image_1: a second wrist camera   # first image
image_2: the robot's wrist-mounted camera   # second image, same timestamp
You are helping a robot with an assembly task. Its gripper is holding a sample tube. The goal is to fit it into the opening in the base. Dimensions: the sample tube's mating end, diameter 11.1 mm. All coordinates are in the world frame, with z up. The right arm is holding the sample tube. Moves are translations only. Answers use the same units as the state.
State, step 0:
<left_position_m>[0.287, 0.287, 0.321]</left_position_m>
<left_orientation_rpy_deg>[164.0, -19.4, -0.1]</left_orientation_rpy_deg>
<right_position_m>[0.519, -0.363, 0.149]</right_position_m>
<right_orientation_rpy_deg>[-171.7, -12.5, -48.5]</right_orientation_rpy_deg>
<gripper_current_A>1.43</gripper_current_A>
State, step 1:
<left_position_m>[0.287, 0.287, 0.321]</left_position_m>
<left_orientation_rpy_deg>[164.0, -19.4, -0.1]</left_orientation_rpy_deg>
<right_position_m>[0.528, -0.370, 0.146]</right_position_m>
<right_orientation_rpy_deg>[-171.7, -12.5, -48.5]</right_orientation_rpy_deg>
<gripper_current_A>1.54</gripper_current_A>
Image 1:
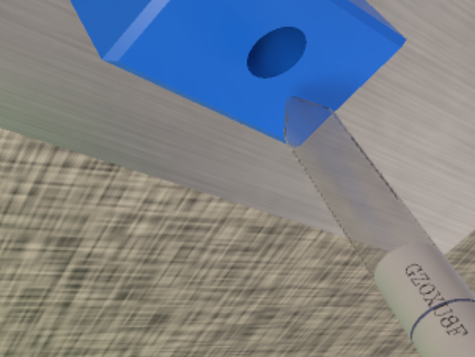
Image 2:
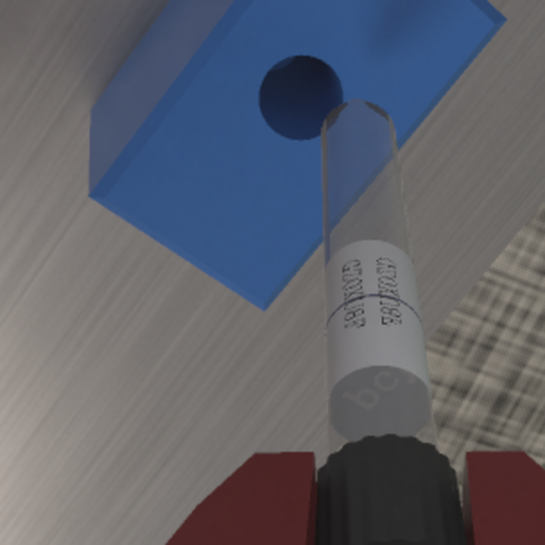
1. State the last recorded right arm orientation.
[-171.7, -12.5, -48.5]

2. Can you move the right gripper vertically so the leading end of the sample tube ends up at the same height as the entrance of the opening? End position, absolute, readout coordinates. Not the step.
[0.528, -0.370, 0.138]
